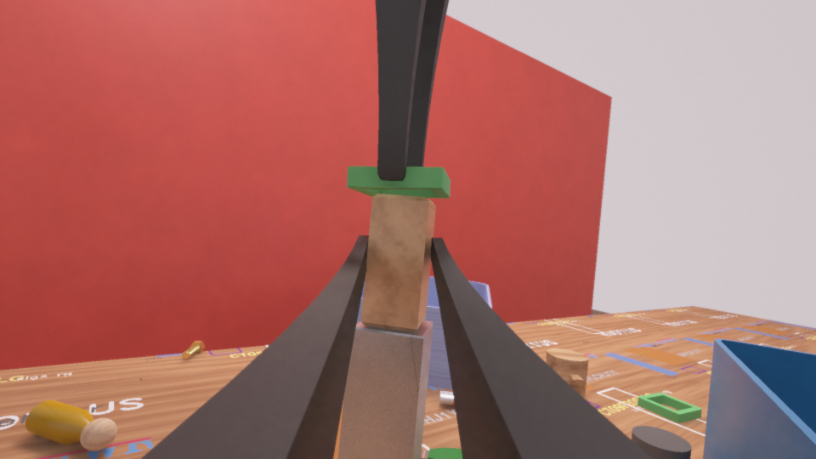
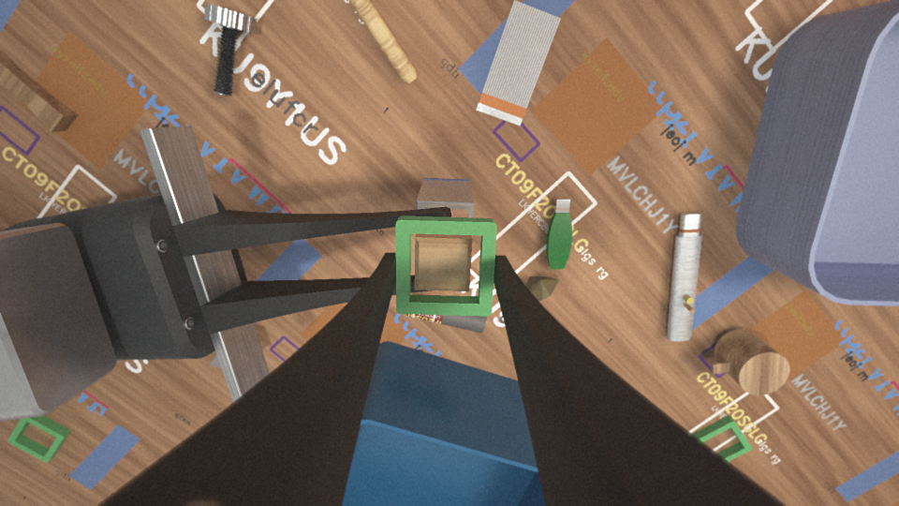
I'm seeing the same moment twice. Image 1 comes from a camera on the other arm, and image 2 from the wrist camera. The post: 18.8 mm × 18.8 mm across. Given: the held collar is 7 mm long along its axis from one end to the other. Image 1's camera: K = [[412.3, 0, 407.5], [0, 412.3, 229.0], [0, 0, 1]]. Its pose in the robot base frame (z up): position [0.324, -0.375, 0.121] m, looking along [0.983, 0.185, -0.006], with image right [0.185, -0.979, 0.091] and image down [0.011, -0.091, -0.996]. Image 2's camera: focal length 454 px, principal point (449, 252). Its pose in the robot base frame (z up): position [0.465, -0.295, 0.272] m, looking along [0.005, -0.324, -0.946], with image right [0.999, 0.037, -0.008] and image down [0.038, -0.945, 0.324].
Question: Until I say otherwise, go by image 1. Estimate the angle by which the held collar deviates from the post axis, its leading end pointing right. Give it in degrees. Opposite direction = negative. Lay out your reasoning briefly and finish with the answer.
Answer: Leading end at (402, 193)
10 mm back along its center line: (403, 164)
If it were straight, that would be at (404, 164)
The difference has a component of 1.5 px left
At about 2.87 px/mm, that's 1.5 / 2.87 = 0.5 mm
Its back end leans asin(0.5 / 10) = 3° that way, so its leading end points right
Answer: +3
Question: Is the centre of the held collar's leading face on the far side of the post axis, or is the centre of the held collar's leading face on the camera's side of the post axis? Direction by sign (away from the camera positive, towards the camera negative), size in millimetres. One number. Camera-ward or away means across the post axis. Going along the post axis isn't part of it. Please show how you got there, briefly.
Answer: Image 1: leading end at (402, 193), post at (406, 197)
Image 2: leading end at (445, 263), post at (442, 266)
Let g be the gap along the axis, d the offset away from image 1's camera, and s the offset to the right in image 1
s ≈ -1.5 mm
In image 1 it looks 1.3 mm out along the axis: 1.0 g - 0.08 d = 1.3
In image 2 it looks 0.7 mm across the axis (right is positive): 0.98 d + 0.21 s = 0.7
Solving: g = 1.4 mm, d = 1.0 mm
Answer: +1.0
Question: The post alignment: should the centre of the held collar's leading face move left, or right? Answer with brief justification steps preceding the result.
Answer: Leading end at (402, 193), post at (406, 197)
Gap along the axis ≈ 1.4 mm
Pushed straight on, it lands at (401, 197)
Its miss has a component of 4.3 px left
Scale that way ≈ 2.89 px/mm
Offset = 4.3 / 2.89 = 1.5 mm
Answer: right
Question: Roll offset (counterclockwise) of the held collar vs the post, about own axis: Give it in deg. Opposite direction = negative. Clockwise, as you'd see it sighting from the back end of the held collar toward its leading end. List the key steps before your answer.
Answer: Across its leading end, its midline runs from (359, 192) to (446, 194)
Matched to the post, that would run from (359, 192) to (446, 194)
So it's rolled about 0°
Answer: 0
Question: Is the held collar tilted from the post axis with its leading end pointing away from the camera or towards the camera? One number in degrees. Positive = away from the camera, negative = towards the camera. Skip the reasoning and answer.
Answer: -1
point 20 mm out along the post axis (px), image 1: (411, 139)
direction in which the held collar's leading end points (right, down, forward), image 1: [-0.04, 1.00, -0.02]
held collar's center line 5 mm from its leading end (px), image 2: (445, 267)
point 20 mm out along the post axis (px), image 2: (441, 290)
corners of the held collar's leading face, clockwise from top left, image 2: (398, 215), (494, 218), (489, 308), (398, 306)
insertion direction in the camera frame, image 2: [0.00, -0.32, 0.95]
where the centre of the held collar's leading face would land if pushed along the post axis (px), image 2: (445, 261)
